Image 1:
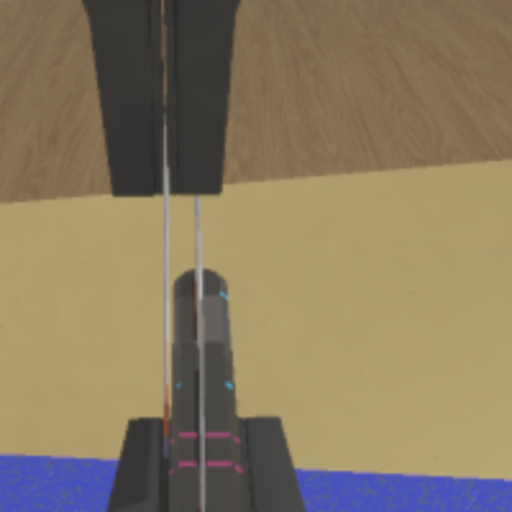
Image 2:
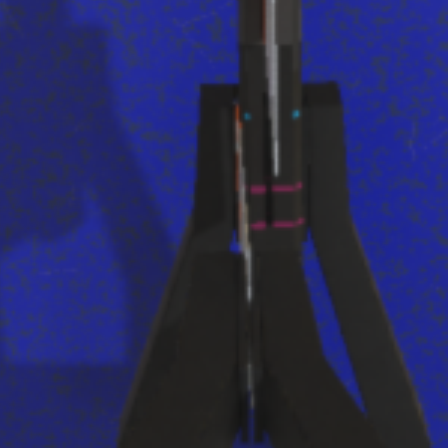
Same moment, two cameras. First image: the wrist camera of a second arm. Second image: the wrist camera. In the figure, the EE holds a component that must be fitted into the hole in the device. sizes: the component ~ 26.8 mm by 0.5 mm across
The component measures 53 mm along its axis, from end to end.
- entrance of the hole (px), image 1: (200, 414)
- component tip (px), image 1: (166, 411)
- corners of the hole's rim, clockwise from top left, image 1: (195, 370), (202, 369), (205, 465), (197, 465)
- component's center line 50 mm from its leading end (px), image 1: (166, 121)
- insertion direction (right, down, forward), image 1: [0.02, 0.90, 0.44]
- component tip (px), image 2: (238, 164)
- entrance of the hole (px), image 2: (268, 162)
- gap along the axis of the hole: 0.0007 m
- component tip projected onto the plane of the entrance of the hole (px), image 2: (238, 162)
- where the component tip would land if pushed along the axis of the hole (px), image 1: (167, 414)
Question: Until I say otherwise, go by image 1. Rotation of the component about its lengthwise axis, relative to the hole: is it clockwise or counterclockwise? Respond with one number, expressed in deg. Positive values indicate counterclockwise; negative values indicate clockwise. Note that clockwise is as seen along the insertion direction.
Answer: 0
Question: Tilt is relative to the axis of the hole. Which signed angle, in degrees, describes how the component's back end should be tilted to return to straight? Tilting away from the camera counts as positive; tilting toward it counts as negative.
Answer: -2°
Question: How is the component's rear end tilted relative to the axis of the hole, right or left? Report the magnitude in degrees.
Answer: right, 1 degree
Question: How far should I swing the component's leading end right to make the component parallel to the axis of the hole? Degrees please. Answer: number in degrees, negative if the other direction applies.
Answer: 1
